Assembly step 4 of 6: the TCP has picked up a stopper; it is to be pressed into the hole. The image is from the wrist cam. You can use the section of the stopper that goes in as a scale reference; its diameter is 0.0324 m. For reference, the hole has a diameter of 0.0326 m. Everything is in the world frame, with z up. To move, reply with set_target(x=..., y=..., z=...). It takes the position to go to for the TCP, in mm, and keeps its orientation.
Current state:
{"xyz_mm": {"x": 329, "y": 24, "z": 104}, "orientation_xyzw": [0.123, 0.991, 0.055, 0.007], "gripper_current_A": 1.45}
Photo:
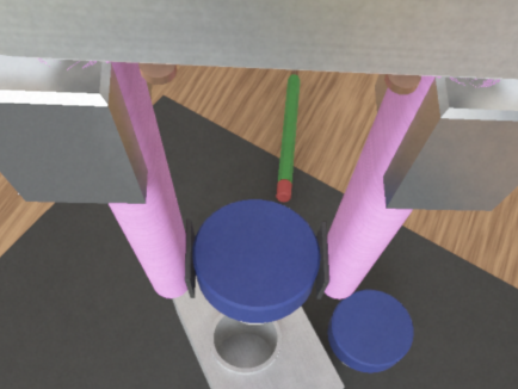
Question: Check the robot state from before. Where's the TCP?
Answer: {"x": 329, "y": 24, "z": 104}
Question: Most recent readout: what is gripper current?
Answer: 1.45 A
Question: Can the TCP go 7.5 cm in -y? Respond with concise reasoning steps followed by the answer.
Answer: Now at {"x": 329, "y": 24, "z": 104}
Move by {"x": 0, "y": -75, "z": 0}
x: 329 + 0 = 329
y: 24 - 75 = -51
z: 104 + 0 = 104
=> set_target(x=329, y=-51, z=104)
